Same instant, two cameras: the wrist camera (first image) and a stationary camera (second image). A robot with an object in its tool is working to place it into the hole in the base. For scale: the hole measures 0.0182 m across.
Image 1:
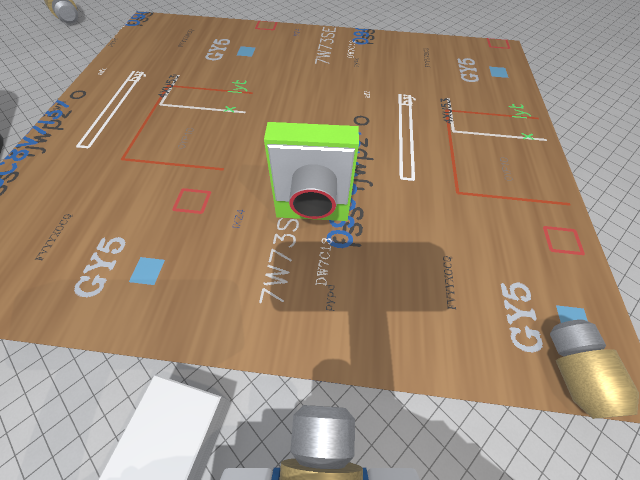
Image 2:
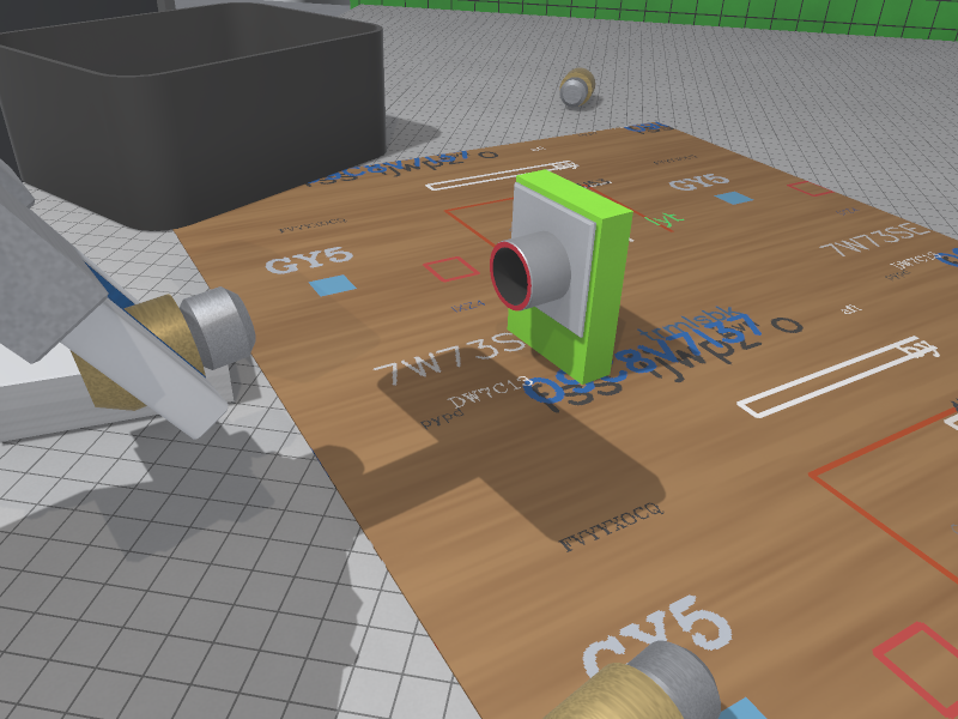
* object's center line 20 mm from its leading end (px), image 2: [160, 348]
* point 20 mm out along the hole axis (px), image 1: [309, 241]
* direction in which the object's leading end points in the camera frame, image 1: [0.06, -0.90, 0.44]
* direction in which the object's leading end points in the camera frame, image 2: [0.83, -0.37, 0.42]
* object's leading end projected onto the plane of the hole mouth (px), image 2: [530, 243]
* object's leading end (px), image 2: [244, 318]
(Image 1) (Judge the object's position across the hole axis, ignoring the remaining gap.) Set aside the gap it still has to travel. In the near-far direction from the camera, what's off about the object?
It's too near the camera.
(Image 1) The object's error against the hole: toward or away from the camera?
Toward
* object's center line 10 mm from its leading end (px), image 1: [322, 447]
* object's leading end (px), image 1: [324, 406]
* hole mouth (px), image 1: [312, 204]
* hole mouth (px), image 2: [509, 276]
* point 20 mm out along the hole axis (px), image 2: [454, 292]
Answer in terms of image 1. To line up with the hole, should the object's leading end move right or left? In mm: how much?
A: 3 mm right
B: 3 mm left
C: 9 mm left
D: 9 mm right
C
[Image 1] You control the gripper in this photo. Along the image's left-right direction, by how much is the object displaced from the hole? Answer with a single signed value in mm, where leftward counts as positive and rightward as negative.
-9 mm
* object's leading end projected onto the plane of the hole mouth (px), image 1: [333, 184]
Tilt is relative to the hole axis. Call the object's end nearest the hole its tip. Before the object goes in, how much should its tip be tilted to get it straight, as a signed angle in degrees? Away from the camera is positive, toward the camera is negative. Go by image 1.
+6.3°
